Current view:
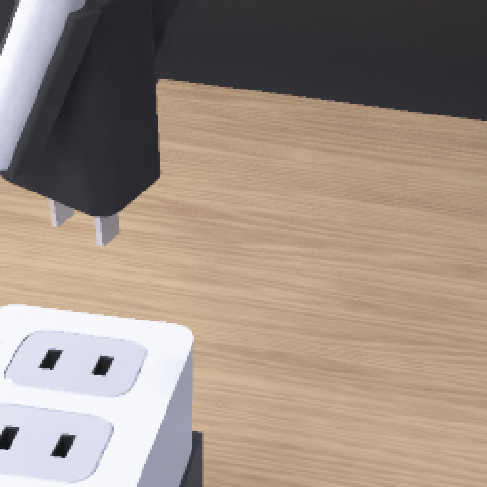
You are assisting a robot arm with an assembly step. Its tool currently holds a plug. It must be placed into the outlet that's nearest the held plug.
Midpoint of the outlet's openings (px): (76, 362)
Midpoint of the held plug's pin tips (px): (86, 230)
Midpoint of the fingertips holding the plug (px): (59, 126)
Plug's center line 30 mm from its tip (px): (73, 112)
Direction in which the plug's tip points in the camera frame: [-0.01, 0.70, 0.71]
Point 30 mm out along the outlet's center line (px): (70, 250)
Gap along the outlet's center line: 34 mm
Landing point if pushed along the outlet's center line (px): (91, 357)
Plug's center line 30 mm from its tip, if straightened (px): (80, 101)

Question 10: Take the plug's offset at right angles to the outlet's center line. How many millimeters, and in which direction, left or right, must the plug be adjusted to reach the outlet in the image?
4 mm, left

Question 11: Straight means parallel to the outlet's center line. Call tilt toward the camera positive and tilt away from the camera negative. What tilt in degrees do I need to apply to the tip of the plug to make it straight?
+9°

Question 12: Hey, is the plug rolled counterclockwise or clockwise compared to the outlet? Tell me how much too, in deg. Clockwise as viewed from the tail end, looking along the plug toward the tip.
Clockwise, 22 deg

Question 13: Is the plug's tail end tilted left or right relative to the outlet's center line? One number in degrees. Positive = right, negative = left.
-3

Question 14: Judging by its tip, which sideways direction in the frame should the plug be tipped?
Left
